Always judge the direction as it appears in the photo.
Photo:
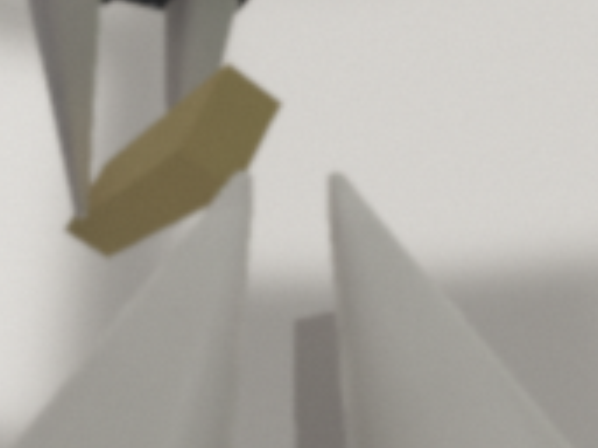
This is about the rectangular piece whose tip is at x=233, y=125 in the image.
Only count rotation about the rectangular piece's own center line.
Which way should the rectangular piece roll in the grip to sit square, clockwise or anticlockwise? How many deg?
Anticlockwise, 28 degrees
